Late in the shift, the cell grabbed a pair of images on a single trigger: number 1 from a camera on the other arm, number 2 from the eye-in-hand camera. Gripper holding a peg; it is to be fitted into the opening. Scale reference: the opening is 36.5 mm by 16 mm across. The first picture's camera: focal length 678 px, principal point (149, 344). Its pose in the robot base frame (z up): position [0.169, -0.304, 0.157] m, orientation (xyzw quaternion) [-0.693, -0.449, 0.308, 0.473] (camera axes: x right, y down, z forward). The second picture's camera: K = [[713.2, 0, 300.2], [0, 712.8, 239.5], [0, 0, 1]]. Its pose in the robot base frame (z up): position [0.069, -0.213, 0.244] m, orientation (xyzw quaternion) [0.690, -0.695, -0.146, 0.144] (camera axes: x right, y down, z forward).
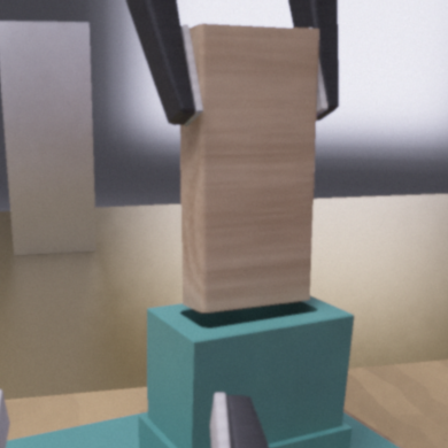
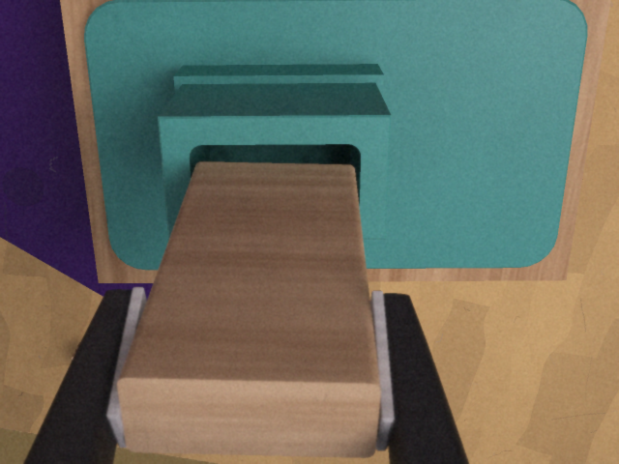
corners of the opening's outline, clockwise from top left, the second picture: (188, 145), (361, 144), (359, 214), (193, 215)
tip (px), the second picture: (275, 191)
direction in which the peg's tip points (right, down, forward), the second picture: [0.02, -0.50, 0.87]
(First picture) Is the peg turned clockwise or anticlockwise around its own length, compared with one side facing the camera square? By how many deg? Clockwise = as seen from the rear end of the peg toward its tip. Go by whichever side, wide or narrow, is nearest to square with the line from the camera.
anticlockwise, 31°
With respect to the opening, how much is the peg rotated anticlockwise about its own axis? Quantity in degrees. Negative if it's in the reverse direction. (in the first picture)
-1
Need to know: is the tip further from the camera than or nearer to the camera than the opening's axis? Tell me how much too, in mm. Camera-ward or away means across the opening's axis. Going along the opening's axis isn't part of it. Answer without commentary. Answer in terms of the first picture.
further, 1 mm
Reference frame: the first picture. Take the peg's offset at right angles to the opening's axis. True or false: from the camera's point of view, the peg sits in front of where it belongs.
False
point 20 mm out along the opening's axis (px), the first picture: (253, 238)
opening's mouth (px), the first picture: (249, 311)
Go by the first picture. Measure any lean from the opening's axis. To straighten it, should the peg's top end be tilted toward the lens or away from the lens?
Toward the lens, 6 degrees.
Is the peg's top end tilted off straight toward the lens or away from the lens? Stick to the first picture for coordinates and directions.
Away from the lens, 6 degrees.
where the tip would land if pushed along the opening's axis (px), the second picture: (275, 187)
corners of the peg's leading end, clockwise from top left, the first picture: (181, 303), (285, 291), (312, 299), (202, 313)
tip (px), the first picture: (246, 301)
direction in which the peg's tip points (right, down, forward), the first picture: [0.03, 0.96, 0.27]
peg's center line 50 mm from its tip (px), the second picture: (259, 334)
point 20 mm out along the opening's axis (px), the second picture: (272, 214)
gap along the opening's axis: 2 mm
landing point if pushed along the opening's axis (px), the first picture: (246, 309)
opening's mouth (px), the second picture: (275, 180)
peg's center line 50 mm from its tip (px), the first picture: (248, 108)
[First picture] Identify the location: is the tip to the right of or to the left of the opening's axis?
left
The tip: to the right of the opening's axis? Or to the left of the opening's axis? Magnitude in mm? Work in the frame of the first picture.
left, 1 mm
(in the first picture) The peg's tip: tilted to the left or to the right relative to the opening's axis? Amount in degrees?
right, 2°
